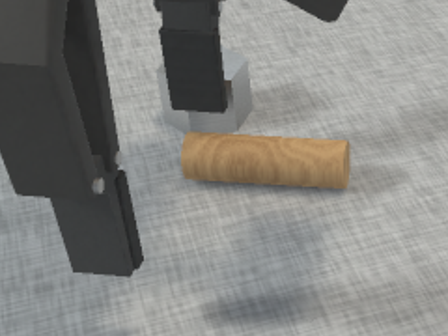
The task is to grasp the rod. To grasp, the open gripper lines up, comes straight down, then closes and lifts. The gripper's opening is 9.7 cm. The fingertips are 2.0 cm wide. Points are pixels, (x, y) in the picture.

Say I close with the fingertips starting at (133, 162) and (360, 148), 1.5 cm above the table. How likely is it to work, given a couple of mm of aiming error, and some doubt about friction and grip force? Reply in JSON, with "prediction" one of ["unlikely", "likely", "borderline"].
{"prediction": "likely"}
